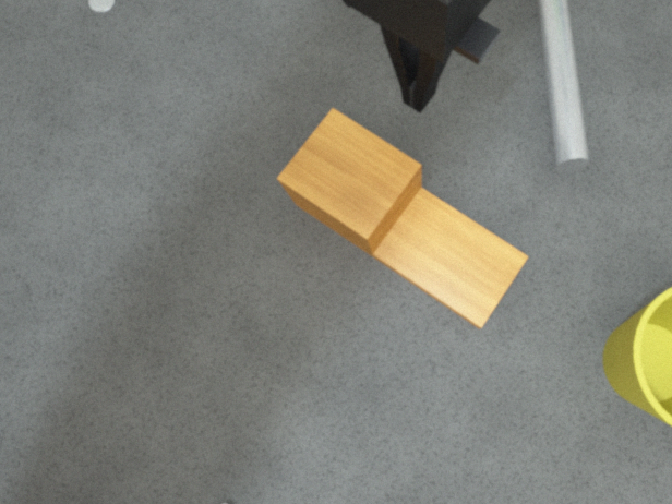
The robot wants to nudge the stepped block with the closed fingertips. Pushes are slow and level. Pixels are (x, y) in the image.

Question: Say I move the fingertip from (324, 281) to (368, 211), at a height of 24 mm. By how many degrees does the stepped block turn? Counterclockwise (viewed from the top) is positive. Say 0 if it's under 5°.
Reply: 0
